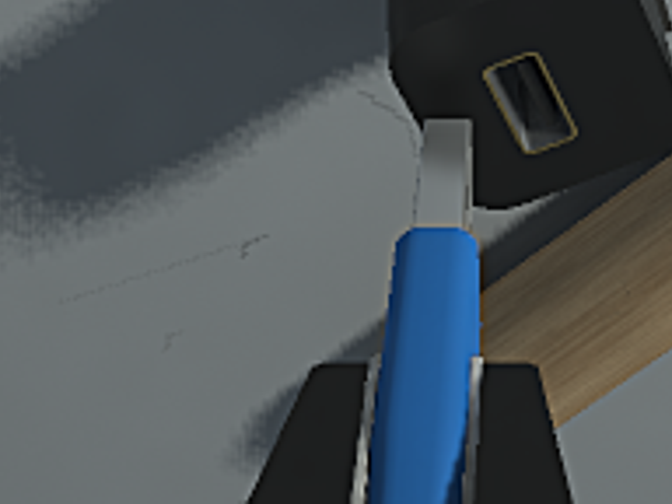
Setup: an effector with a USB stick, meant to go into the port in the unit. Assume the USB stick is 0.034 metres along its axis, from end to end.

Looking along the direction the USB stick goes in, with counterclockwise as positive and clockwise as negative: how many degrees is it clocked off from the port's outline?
-19°

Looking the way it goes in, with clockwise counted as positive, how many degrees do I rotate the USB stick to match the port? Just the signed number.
-19

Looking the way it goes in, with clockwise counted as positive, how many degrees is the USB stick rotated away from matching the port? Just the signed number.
+19

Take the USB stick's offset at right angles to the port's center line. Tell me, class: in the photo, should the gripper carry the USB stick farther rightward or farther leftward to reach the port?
It should carry it farther rightward.

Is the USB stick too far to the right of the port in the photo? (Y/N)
N

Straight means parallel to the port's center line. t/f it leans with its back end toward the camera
true

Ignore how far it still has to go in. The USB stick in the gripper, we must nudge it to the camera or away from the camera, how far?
To the camera, 2.2 mm.

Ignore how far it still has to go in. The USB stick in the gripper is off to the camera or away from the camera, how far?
Away from the camera, 2.2 mm.

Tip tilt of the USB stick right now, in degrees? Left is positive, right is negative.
-8°

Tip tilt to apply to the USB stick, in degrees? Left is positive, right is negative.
+8°
